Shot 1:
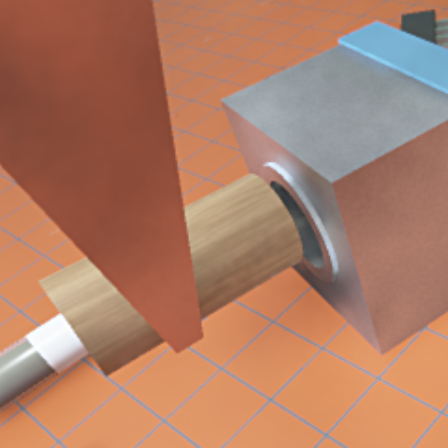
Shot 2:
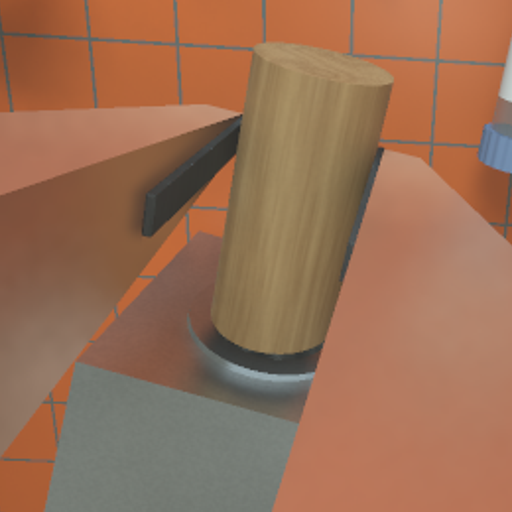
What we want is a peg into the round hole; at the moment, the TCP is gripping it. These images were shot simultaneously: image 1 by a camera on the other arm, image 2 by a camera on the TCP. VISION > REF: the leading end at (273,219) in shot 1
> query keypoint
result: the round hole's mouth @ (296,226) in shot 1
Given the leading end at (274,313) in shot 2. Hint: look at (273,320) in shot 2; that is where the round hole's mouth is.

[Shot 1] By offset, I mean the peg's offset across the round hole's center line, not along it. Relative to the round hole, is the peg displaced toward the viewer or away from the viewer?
Toward the viewer
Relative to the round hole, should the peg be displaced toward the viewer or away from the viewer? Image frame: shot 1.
Away from the viewer
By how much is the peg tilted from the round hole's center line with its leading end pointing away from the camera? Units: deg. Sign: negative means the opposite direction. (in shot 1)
5
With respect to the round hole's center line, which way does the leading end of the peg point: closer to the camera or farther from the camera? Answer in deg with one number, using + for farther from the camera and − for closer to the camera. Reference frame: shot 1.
5
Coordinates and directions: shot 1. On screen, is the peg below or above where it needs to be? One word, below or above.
above
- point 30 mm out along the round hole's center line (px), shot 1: (187,286)
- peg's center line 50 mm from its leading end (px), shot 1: (74,329)
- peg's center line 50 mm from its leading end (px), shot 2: (325,63)
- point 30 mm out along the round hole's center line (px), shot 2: (314,187)
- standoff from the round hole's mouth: 4.7 mm
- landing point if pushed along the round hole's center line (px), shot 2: (268,333)
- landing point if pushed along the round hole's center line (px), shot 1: (290,210)
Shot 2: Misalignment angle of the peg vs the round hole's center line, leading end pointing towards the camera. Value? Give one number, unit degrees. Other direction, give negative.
-2
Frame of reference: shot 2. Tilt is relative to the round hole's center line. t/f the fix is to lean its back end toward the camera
false
